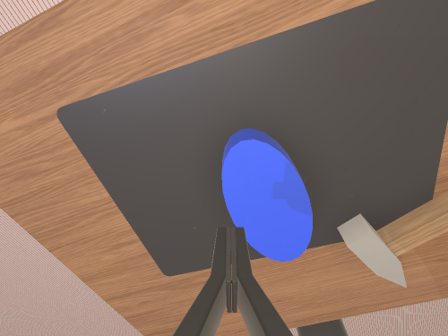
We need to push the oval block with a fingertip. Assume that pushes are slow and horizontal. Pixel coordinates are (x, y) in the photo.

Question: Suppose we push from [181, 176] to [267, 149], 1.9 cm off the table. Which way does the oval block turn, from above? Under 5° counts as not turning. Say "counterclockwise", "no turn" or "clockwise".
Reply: clockwise
